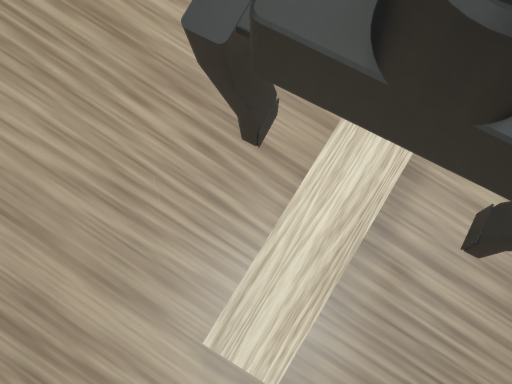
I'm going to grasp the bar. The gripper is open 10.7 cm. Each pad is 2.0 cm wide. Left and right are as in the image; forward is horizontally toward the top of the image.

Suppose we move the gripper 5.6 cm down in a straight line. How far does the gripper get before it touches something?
All the way
